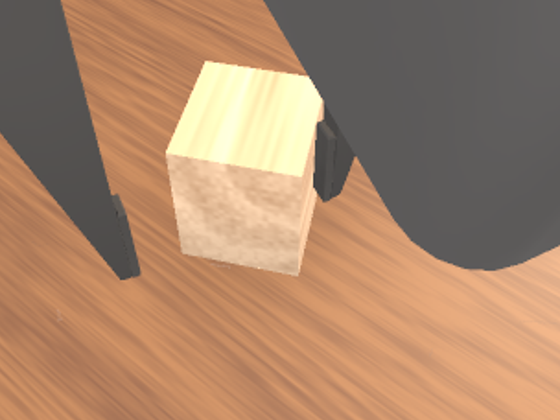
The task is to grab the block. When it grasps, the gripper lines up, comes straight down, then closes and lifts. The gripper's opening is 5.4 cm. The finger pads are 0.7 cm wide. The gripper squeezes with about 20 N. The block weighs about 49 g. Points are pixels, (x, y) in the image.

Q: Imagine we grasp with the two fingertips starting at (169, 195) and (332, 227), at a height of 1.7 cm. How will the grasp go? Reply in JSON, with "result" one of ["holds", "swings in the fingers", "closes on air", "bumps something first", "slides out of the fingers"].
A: {"result": "holds"}
